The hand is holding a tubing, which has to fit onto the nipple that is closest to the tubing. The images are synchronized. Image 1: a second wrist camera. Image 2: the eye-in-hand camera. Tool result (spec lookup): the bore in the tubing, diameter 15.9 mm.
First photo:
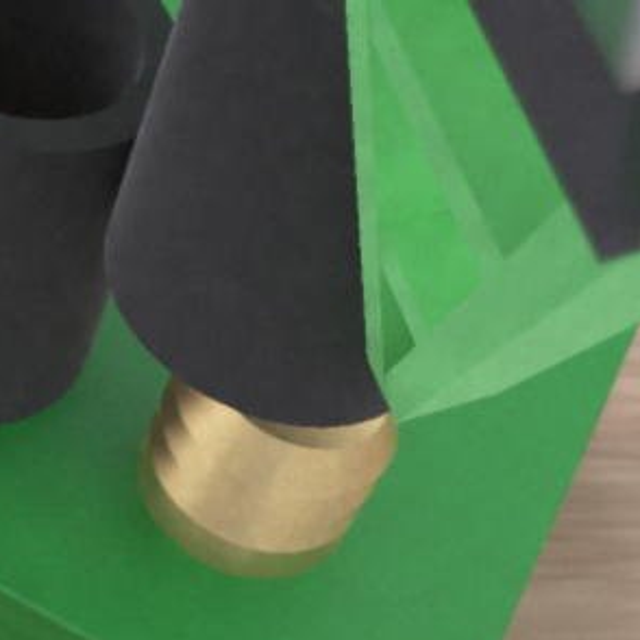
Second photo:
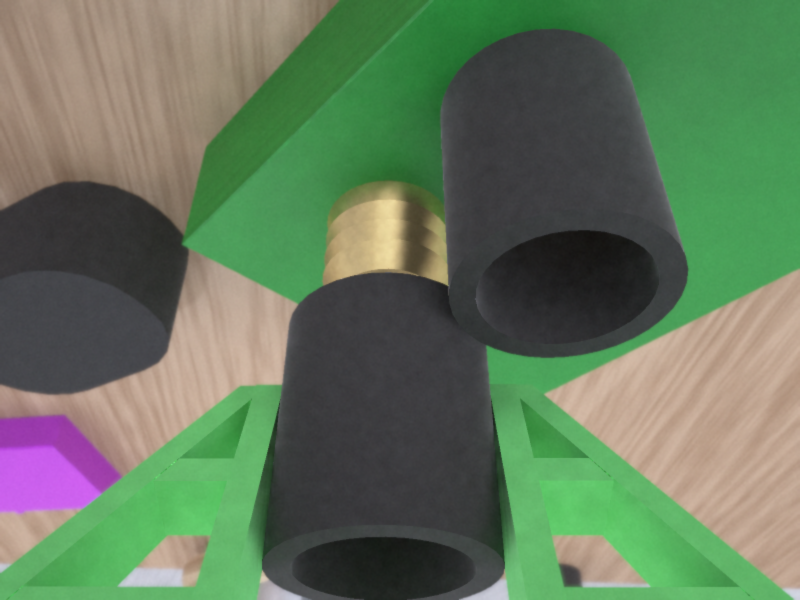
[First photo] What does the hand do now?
Shift the tubing 3.7 mm to the right and 2.7 mm away from the viewer. Then slide it straight on.
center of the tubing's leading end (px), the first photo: [274, 291]
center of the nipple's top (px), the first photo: [302, 373]
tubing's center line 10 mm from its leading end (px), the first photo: [331, 167]
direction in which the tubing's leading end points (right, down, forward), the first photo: [-0.35, 0.50, 0.79]
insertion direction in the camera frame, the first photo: [-0.35, 0.50, 0.79]
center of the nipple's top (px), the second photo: [387, 302]
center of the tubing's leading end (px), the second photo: [386, 333]
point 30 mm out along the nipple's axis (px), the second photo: [383, 558]
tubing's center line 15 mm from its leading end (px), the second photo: [385, 463]
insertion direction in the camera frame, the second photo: [0.01, -0.78, 0.62]
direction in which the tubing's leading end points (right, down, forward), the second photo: [0.00, -0.78, 0.62]
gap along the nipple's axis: 7.8 mm
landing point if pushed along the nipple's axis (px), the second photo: [387, 277]
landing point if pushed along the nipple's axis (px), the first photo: [236, 374]
